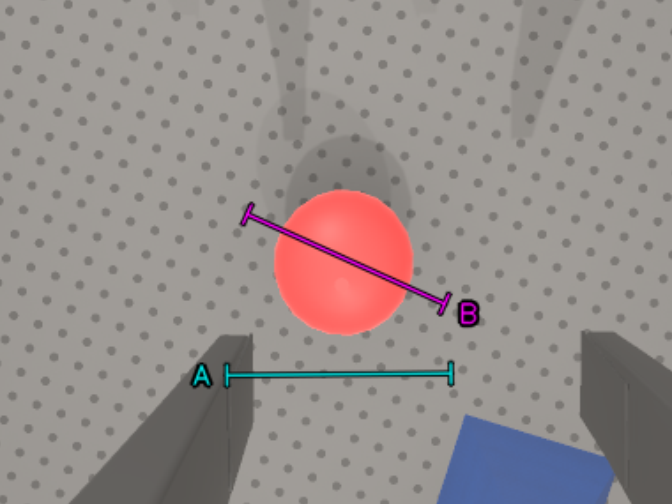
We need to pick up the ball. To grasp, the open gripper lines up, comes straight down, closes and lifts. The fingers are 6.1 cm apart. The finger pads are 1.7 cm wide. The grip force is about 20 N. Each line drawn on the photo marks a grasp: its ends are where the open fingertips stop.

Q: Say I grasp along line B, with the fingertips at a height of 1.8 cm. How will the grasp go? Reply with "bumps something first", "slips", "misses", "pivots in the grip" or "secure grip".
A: secure grip
